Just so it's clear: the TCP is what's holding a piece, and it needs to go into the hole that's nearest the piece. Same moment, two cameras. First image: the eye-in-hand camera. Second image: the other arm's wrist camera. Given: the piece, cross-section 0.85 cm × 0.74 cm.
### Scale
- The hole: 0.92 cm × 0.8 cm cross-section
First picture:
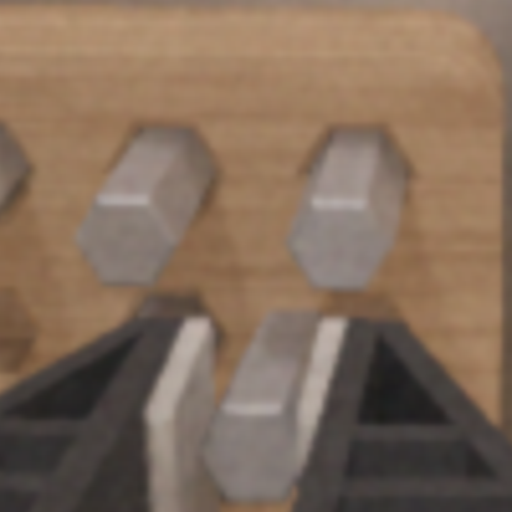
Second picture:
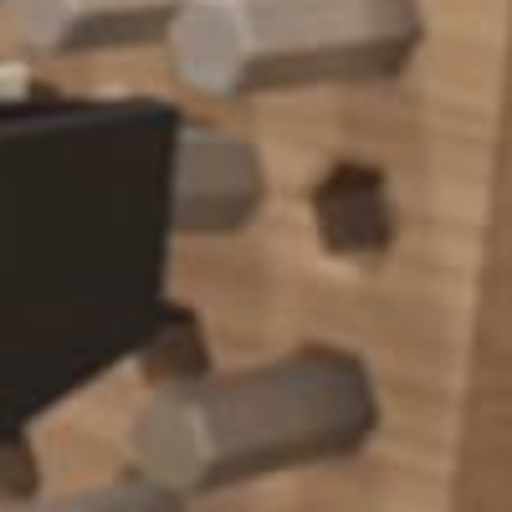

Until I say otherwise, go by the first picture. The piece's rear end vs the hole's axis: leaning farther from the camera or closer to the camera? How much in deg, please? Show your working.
If it were straight, the piece would be seen about 21° from end-on
It's seen about 15° from end-on
Its rear end leans 21 - 15 = 6° closer to the camera, so its tip points farther from the camera
=> 6° closer
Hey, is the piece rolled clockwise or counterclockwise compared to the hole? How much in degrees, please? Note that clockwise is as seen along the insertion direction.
1° counterclockwise
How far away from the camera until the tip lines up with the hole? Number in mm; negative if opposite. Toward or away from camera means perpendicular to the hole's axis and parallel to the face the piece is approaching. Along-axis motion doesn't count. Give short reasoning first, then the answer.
The first picture: tip at (296, 350), hole at (359, 344)
The second picture: tip at (230, 181), hole at (348, 216)
Let g be the gap along the axis, d the offset away from the first picture's camera, and s the offset to the right in the first picture
s ≈ -5.2 mm
In the first picture it looks 1.6 mm out along the axis: 0.35 g + 0.94 d + 0.04 s = 1.6
In the second picture it looks 8.4 mm out along the axis: 0.6 g + 0.46 d - 0.65 s = 8.4
Solving: g = 9.6 mm, d = -1.7 mm
=> 1.7
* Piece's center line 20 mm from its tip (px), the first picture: (269, 416)
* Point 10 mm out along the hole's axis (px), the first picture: (350, 385)
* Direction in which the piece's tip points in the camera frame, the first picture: [0.00, -0.13, 0.99]
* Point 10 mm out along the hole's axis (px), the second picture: (270, 231)
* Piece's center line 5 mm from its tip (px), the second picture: (190, 181)
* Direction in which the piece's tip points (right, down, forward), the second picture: [0.68, -0.02, 0.73]
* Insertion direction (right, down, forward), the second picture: [0.69, -0.12, 0.71]
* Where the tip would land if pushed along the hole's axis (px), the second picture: (305, 168)
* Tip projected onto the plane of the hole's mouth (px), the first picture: (307, 312)
